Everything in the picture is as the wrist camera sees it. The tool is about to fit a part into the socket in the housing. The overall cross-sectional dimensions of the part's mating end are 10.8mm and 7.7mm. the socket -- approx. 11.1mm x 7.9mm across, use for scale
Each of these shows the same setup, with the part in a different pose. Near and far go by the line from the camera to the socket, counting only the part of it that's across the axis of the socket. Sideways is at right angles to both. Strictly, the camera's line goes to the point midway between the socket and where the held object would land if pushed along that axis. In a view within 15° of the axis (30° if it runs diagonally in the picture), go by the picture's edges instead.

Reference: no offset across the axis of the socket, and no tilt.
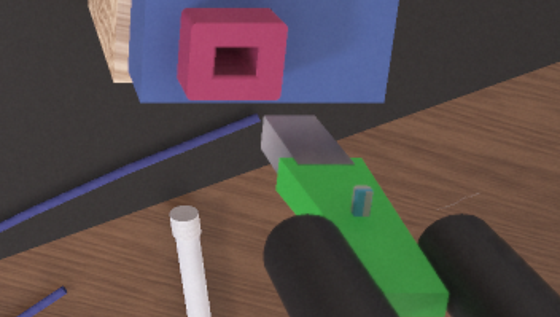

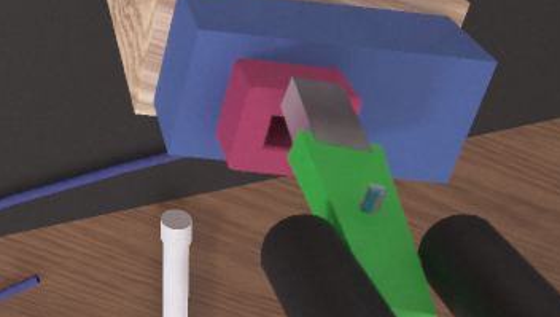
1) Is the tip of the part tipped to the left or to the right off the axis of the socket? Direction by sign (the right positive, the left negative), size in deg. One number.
6

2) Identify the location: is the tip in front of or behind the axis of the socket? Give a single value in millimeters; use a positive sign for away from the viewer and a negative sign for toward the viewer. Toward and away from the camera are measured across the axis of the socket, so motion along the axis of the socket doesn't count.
-8.4

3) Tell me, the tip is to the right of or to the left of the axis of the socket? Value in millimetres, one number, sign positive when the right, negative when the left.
7.3

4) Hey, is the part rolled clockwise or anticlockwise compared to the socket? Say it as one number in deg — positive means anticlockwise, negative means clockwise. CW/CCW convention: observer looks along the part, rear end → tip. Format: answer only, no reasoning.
-3

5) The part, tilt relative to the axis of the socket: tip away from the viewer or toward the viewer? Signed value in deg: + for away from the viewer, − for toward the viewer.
-1

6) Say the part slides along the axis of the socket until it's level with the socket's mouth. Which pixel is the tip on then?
[309, 91]

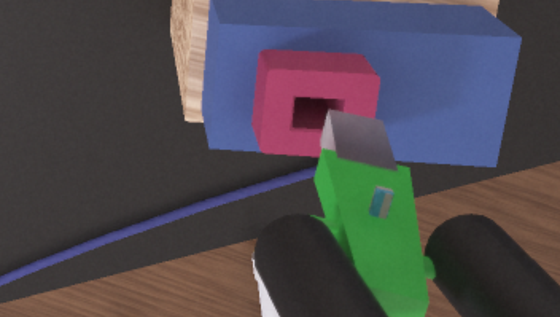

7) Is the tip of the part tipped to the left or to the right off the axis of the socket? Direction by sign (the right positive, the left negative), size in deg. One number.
8

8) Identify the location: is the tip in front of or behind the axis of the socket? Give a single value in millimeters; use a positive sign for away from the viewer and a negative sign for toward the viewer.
-1.8

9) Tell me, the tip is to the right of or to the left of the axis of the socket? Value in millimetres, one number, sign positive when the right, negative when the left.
4.6

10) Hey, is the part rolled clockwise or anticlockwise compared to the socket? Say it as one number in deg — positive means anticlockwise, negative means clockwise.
-6

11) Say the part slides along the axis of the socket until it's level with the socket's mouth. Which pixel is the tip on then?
[333, 100]

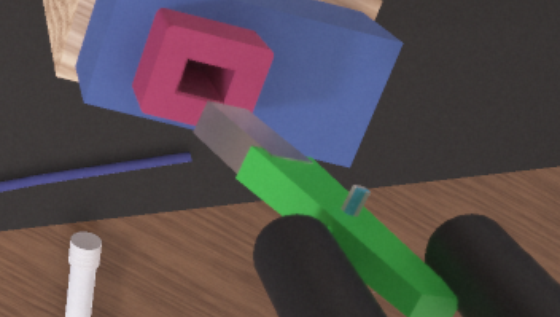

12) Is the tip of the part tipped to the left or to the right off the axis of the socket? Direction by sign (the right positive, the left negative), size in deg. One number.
-14

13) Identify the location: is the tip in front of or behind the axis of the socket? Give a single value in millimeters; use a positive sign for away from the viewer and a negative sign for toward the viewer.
3.3

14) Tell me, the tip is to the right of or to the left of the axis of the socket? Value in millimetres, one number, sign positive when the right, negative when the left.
-1.8

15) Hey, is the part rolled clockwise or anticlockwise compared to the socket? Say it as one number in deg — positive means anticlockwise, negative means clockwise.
-6

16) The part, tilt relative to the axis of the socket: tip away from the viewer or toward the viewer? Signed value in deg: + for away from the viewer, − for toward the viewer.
-15

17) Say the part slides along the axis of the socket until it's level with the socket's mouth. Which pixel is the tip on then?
[206, 97]

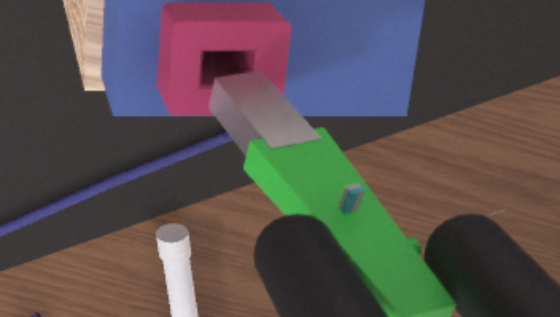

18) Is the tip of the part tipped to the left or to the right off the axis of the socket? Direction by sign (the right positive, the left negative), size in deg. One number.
-16

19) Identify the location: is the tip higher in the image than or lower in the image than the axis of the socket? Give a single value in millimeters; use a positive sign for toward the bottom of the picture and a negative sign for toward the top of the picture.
2.3

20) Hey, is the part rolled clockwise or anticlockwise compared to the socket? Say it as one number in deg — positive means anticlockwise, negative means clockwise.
0

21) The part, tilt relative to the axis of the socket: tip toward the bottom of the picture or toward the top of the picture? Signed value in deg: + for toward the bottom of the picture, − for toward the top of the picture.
-15

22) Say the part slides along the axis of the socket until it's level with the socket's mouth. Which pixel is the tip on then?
[228, 79]

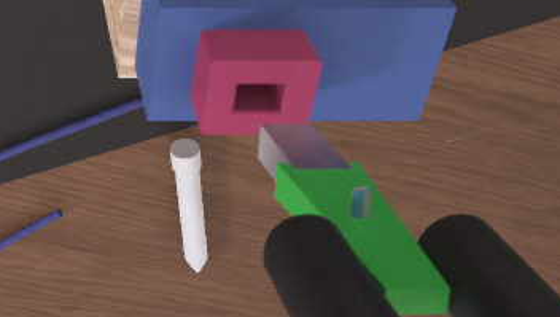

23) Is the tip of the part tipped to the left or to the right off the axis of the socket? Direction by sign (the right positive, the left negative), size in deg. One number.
-8

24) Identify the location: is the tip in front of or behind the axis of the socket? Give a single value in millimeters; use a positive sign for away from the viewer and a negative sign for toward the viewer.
1.6

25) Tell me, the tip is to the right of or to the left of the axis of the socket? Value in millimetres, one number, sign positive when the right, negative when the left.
1.1

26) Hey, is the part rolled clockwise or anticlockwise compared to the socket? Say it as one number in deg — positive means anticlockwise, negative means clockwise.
0

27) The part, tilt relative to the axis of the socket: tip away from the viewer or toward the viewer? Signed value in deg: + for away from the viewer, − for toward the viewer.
15

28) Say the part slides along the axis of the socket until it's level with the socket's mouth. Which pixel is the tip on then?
[266, 101]

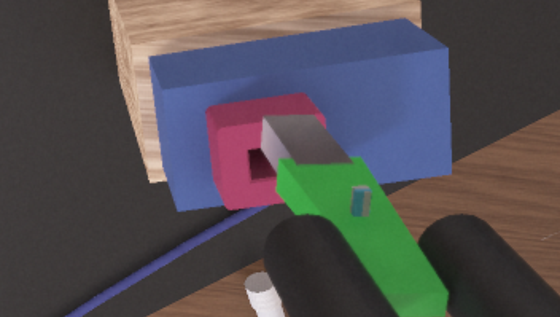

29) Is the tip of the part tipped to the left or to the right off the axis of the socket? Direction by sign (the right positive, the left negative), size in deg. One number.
-1

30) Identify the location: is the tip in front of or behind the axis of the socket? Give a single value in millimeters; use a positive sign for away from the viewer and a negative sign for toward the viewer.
-12.7

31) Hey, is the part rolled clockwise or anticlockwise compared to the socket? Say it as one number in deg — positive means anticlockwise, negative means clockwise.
-8

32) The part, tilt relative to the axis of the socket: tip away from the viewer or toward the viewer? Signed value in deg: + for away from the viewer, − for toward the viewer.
-2

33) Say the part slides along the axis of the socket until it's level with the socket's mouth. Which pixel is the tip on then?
[270, 107]

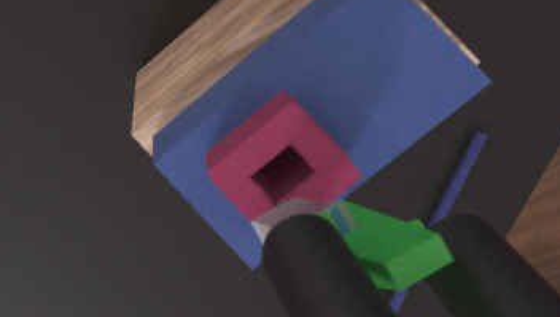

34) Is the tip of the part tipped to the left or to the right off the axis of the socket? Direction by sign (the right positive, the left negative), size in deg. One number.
-18

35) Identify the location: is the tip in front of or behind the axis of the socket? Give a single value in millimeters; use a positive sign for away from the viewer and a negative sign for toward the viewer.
9.4

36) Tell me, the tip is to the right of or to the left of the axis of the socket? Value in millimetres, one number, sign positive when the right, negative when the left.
-4.7

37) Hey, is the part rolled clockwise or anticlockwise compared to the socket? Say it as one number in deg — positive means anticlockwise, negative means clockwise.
-16

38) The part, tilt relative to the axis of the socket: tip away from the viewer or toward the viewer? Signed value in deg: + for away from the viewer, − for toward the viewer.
12

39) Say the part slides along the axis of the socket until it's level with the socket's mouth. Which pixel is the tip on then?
[278, 221]
